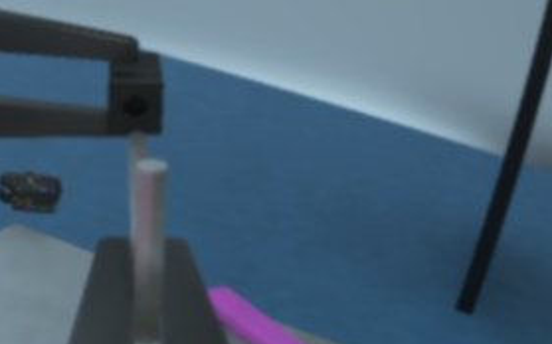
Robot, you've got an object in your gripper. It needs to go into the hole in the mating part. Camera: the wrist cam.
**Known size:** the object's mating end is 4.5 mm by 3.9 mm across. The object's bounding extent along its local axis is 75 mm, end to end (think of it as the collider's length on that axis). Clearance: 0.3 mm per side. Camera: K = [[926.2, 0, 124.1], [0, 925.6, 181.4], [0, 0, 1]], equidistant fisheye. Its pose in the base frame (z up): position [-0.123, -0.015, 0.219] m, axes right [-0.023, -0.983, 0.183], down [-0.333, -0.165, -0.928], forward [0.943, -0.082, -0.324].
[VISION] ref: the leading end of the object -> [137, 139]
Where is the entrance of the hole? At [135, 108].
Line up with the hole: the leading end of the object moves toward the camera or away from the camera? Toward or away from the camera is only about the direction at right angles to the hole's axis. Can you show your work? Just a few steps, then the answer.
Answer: Leading end at [137, 139], hole at [135, 108]
Gap along the axis ≈ 5.5 mm
Pushed straight in, it lands at [136, 130]
Its miss has a component of 22.1 px away from the camera
Scale that way ≈ 4.22 px/mm
Offset = 22.1 / 4.22 = 5.2 mm
So: toward

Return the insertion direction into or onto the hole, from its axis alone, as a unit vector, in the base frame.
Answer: [1.00, 0.00, 0.09]

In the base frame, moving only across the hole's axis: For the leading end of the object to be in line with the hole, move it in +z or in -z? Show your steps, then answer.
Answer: Move right ≈ 0.0 mm, along [-0.02, -0.97, 0.24]
Move away from the camera ≈ -5.2 mm, along [0.08, -0.24, -0.97]
z: 0.0 × 0.24 + -5.2 × -0.97 = 5.0 mm
So: +z

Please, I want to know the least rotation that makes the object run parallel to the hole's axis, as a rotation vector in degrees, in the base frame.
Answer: [0, 0, 0]

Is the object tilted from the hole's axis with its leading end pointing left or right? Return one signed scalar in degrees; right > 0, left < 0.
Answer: 0

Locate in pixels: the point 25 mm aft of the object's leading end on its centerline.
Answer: [139, 188]

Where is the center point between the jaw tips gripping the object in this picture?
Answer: [142, 245]

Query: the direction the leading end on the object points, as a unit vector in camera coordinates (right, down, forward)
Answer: [-0.01, -0.41, 0.91]

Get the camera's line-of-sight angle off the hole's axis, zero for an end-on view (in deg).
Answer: 20

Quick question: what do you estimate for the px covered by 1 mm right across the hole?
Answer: 4.5

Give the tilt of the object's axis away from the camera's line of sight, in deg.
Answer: 22

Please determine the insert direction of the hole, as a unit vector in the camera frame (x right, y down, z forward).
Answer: [-0.01, -0.41, 0.91]

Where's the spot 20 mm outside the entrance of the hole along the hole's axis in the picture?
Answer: [137, 142]

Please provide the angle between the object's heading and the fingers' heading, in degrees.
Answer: 0

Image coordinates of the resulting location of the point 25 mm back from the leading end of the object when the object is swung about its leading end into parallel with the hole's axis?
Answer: [139, 187]
